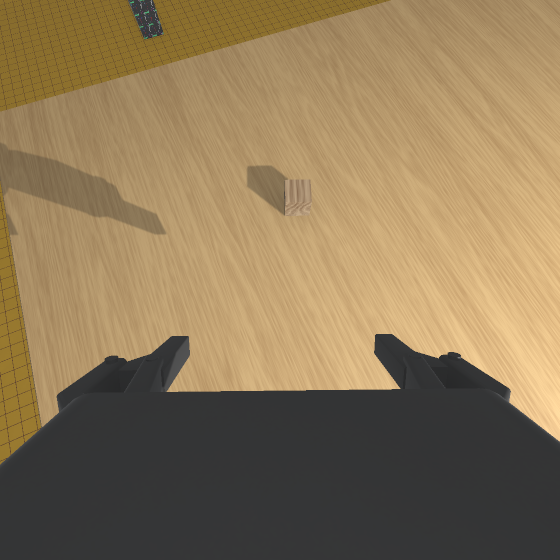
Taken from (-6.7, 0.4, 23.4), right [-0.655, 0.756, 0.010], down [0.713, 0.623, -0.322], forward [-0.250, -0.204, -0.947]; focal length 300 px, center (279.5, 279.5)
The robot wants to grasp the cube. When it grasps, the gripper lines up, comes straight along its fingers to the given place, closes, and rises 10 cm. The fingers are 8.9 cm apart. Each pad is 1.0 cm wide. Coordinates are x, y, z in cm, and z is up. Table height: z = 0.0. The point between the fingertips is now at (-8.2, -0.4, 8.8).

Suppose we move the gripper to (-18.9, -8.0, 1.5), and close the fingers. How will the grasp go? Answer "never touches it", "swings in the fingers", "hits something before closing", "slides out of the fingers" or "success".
success

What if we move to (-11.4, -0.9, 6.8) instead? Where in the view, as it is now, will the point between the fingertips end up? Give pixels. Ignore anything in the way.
(313, 299)

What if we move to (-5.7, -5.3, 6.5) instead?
(187, 325)

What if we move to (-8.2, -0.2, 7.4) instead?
(286, 351)

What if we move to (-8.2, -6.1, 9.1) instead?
(199, 270)
